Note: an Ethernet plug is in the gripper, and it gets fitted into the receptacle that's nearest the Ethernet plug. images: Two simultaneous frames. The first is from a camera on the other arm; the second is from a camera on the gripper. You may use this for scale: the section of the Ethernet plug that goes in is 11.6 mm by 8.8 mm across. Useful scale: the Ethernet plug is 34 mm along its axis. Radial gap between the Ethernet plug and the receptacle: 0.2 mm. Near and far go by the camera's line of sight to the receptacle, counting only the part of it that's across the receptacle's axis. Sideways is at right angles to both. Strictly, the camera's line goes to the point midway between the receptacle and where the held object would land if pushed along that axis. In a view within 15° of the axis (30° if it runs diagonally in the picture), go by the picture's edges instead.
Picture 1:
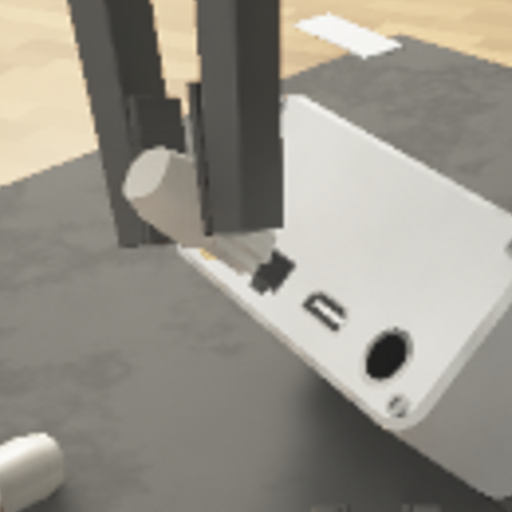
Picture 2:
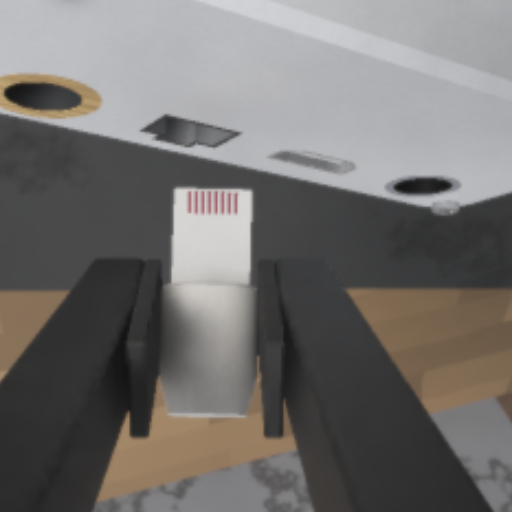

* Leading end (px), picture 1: (255, 252)
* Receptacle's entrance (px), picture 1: (271, 268)
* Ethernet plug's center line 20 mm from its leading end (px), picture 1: (193, 207)
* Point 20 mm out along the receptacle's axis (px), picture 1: (213, 225)
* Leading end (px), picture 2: (213, 194)
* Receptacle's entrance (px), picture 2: (191, 131)
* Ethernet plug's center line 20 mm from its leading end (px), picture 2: (209, 322)
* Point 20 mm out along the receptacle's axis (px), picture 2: (187, 259)
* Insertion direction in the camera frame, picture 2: [0.03, -0.99, 0.15]
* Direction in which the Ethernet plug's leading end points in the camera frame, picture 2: [0.03, -0.99, 0.15]
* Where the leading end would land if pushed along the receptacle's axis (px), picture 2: (215, 135)
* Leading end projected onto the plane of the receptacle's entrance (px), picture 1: (282, 272)
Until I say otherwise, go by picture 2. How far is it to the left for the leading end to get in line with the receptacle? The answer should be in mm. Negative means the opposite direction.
3.7
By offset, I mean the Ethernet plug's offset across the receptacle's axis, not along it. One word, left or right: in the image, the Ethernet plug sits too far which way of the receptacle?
right
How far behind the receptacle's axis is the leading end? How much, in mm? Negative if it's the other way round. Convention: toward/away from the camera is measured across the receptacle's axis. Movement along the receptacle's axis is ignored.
1.4
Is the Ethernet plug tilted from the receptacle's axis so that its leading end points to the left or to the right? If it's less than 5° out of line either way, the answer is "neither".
neither
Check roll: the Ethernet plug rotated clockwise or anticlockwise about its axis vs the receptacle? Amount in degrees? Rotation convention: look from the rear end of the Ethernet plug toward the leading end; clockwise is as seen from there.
32° anticlockwise
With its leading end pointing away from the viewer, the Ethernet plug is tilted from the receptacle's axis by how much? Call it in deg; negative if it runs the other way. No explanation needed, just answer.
0
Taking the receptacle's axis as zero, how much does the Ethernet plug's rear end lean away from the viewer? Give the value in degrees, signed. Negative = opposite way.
0
